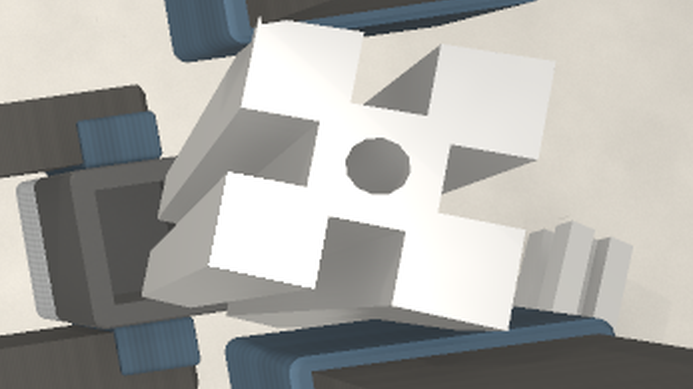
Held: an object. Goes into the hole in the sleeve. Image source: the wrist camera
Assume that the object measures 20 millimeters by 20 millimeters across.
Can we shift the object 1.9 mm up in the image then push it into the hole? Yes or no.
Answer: No. Tilt the object's rear end 4° down in the image and 19° farther from the camera, pivoting on its tip. Turn it 22° counterclockwise, as seen from its rear end. Then make that move, and slide it straight in.
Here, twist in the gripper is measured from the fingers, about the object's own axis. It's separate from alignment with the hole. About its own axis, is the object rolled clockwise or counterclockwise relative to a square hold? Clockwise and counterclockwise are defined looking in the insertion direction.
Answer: Clockwise
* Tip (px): [220, 249]
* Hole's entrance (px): [160, 239]
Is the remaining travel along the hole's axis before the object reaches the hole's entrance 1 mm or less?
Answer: No
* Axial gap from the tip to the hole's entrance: 23.1 mm
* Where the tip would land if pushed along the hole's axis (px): [159, 250]
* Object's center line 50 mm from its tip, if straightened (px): [423, 247]
